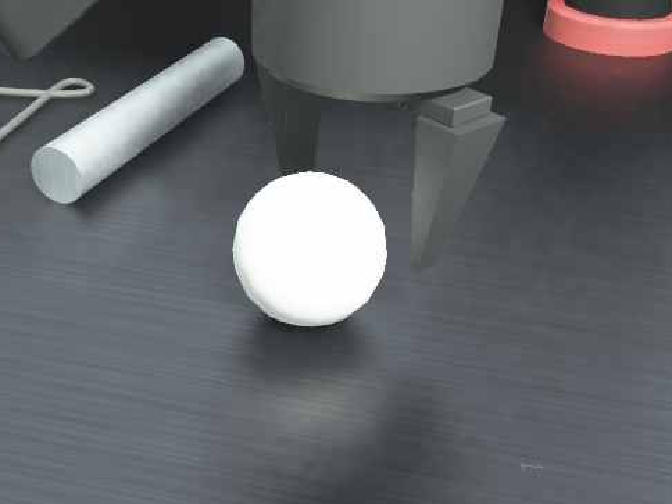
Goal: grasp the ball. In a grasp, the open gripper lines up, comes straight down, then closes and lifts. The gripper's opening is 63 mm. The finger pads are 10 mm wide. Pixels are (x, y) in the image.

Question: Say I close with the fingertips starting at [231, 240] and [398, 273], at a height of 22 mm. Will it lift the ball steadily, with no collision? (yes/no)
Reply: yes
